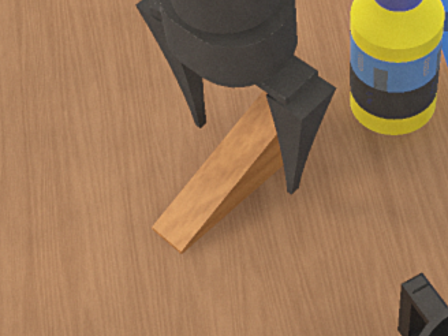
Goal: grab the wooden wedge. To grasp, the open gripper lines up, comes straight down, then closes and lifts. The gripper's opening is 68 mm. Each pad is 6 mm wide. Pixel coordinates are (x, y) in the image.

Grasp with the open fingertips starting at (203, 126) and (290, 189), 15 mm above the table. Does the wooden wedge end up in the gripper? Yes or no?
Yes
